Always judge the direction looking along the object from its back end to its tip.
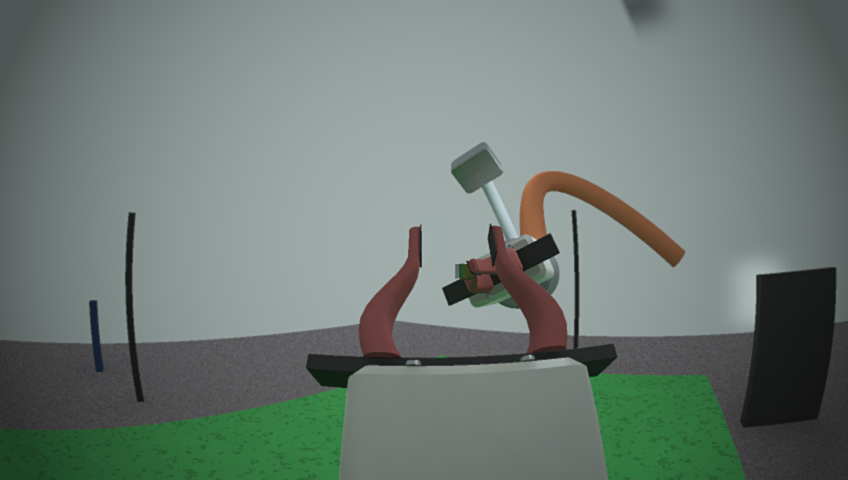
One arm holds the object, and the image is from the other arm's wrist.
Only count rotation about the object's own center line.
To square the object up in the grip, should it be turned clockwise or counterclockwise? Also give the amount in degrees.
24° clockwise

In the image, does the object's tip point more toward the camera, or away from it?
toward
